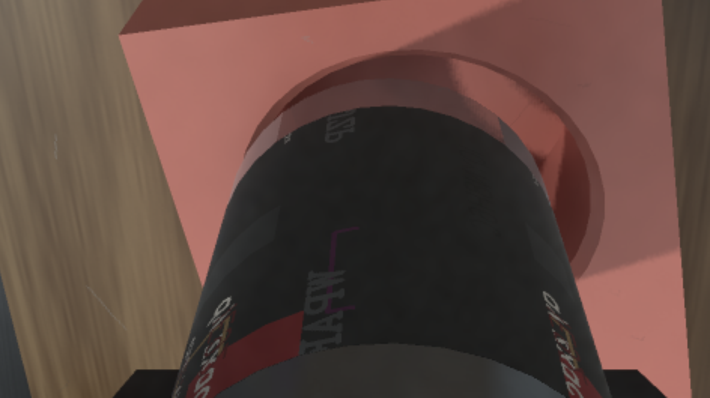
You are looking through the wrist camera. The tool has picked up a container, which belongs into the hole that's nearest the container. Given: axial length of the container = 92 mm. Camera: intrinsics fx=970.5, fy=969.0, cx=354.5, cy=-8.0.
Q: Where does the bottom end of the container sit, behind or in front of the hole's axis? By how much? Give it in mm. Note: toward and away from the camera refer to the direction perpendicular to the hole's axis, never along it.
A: In front, 0.3 mm
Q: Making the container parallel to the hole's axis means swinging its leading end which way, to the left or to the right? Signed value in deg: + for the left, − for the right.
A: -4
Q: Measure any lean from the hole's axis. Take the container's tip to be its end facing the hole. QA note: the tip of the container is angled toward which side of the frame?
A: Left
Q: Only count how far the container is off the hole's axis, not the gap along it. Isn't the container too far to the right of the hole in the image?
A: No
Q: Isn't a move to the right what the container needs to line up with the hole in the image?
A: Yes
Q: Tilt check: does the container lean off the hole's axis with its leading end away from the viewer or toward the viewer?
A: Away
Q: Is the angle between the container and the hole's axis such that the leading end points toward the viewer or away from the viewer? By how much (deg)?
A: Away, 7°
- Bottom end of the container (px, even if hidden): (388, 218)
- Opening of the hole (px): (418, 209)
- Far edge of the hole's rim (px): (405, 335)
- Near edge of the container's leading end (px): (398, 85)
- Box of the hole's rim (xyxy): [251, 61, 592, 336]
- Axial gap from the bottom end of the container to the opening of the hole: 3.6 mm
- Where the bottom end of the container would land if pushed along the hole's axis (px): (389, 204)
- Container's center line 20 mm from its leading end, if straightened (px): (378, 305)
